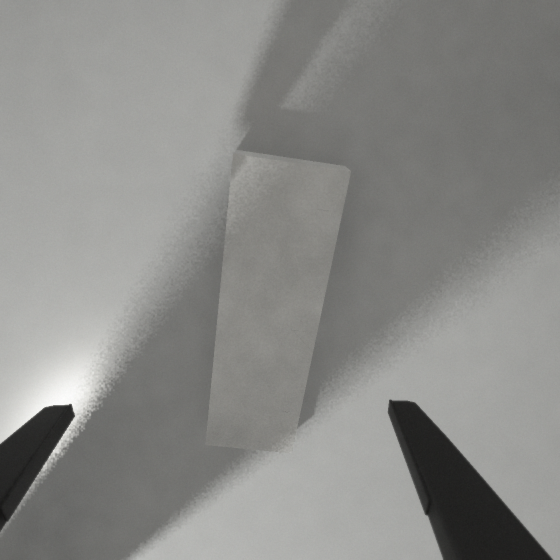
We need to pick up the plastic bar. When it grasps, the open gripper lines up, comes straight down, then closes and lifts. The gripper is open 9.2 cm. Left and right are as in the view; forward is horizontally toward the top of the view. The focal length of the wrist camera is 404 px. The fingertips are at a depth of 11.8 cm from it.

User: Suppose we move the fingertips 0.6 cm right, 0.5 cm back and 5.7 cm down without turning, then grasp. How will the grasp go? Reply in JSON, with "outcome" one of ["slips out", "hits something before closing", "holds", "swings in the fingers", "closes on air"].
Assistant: {"outcome": "holds"}

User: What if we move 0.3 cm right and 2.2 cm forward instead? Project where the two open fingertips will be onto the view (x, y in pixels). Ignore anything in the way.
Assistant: (68, 345) and (408, 342)

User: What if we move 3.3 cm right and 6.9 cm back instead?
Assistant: (204, 559) and (458, 555)
